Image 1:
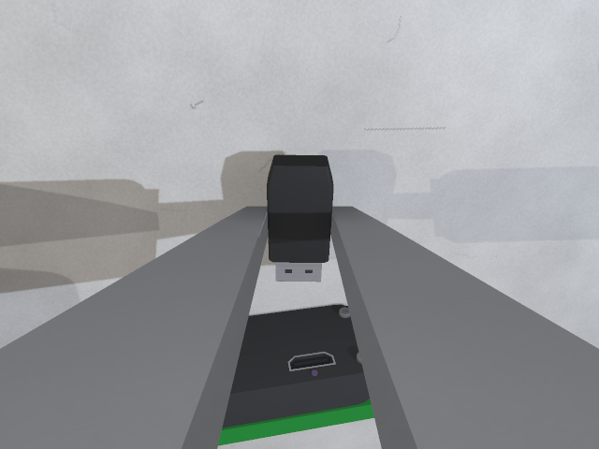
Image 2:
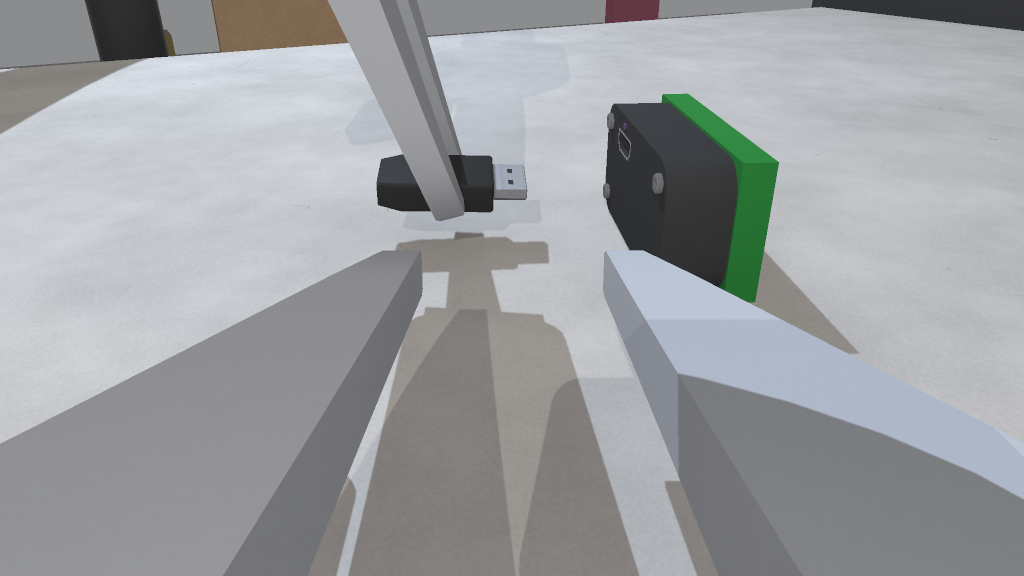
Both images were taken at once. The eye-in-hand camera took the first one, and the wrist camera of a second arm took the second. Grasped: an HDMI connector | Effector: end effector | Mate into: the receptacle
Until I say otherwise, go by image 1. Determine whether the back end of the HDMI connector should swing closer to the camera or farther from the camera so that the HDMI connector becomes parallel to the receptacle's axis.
Farther
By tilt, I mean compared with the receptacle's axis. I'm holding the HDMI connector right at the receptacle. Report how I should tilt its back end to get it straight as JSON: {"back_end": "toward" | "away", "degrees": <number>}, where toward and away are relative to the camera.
{"back_end": "away", "degrees": 2.1}
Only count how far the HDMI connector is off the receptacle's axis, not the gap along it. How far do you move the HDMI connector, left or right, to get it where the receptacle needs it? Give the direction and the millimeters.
4.3 mm right
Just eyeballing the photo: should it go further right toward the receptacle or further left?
It should go further right.
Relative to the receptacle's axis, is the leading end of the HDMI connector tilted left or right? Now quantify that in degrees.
Left, 0.9°
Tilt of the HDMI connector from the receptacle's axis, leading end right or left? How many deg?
Left, 0.9°
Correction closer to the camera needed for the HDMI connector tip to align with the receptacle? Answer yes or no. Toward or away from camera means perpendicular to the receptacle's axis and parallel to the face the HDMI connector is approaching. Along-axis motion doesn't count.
Yes
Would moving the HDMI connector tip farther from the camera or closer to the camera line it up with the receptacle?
Closer
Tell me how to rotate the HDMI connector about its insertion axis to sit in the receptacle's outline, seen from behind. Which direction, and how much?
Counterclockwise, 10.7 degrees
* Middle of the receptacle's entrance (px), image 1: (311, 360)
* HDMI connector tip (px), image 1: (298, 277)
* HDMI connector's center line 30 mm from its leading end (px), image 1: (299, 193)
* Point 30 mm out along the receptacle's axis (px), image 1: (312, 289)
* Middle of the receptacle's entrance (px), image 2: (624, 145)
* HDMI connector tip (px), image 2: (525, 184)
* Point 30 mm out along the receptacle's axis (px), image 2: (515, 147)
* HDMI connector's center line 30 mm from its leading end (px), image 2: (415, 182)
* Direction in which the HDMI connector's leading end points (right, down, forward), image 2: [1.00, 0.01, 0.07]
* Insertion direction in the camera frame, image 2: [1.00, -0.03, 0.06]
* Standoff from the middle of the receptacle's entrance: 27.5 mm
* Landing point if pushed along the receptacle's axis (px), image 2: (623, 181)
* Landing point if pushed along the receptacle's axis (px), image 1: (298, 340)
